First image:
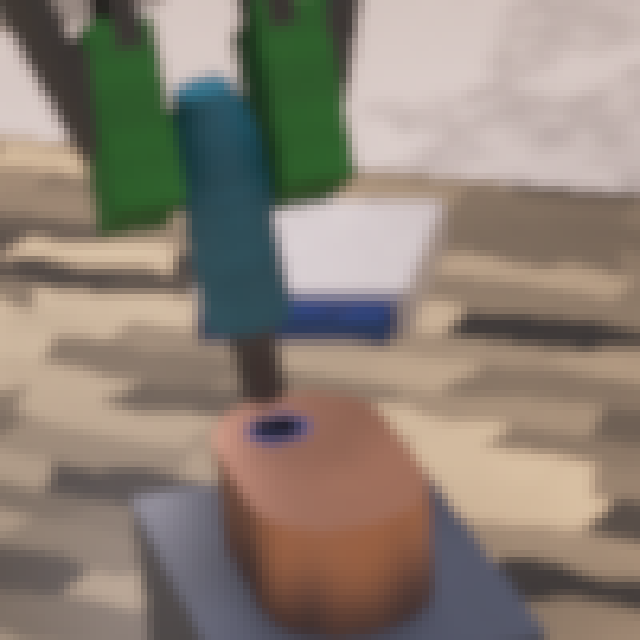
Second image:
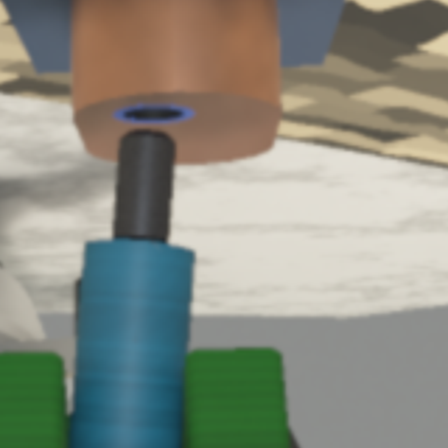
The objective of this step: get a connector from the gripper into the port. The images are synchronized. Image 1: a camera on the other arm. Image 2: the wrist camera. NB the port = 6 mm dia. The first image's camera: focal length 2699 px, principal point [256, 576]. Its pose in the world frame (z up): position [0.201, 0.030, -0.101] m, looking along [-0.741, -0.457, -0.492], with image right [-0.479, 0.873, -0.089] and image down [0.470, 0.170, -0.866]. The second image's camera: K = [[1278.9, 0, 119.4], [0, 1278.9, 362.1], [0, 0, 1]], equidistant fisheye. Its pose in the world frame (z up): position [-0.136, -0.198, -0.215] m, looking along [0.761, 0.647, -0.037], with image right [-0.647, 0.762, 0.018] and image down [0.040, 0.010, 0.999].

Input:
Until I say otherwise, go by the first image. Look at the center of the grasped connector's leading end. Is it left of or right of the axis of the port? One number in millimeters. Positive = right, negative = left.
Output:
-1.1
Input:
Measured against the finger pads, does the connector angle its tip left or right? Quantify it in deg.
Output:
Right, 5 degrees
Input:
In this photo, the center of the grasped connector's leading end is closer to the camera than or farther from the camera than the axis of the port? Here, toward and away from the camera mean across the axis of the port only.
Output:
Farther
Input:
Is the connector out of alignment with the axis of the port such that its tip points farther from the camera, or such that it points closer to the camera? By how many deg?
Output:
Farther, 1 degree
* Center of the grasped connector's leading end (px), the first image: [265, 398]
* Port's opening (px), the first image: [277, 428]
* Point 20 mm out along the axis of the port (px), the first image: [263, 273]
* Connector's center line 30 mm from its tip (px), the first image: [218, 166]
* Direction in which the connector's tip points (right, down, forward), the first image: [0.18, 0.84, 0.50]
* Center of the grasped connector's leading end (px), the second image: [148, 133]
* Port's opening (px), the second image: [153, 114]
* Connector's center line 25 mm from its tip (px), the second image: [128, 397]
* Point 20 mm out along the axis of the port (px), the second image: [157, 318]
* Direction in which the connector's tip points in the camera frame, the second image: [0.08, -1.00, 0.03]
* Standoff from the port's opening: 2.6 mm
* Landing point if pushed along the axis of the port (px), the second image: [147, 106]
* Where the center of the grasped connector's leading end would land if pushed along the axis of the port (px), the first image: [267, 418]
